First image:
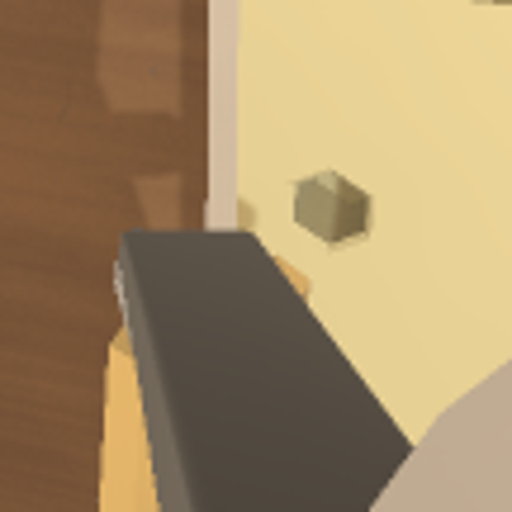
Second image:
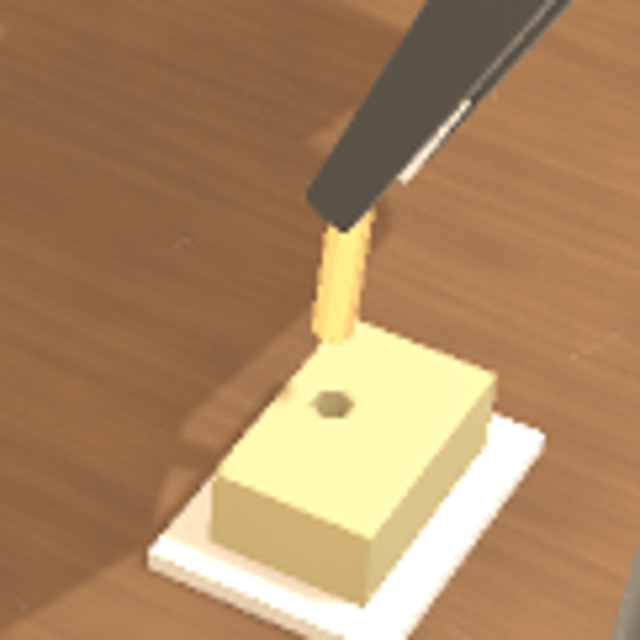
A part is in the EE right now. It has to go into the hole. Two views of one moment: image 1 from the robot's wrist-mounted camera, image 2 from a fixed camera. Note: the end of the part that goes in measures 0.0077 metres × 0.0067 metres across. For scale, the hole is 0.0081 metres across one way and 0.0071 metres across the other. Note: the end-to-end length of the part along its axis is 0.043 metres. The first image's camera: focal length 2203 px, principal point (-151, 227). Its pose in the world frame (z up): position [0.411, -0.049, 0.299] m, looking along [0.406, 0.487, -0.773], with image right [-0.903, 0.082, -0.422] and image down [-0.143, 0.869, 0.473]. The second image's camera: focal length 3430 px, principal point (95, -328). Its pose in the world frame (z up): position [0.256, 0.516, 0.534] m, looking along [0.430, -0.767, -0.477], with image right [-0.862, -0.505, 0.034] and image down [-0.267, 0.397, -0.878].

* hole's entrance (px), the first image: (328, 211)
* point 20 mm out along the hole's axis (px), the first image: (272, 314)
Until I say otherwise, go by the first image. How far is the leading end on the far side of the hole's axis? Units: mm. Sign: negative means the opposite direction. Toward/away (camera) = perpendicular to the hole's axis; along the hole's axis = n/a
0.4
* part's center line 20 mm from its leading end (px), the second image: (346, 242)
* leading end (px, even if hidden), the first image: (274, 289)
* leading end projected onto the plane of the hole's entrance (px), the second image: (326, 399)
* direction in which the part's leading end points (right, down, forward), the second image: [-0.10, 0.91, 0.41]
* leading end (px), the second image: (332, 333)
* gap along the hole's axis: 15.7 mm
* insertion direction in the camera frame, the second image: [-0.03, 0.88, 0.48]
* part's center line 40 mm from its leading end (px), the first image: (145, 503)
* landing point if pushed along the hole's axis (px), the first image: (318, 210)
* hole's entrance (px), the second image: (331, 401)
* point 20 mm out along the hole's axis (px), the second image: (339, 317)
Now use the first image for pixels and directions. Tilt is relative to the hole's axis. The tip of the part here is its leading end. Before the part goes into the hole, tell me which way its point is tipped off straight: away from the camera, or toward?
Away
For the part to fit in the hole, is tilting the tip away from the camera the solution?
No
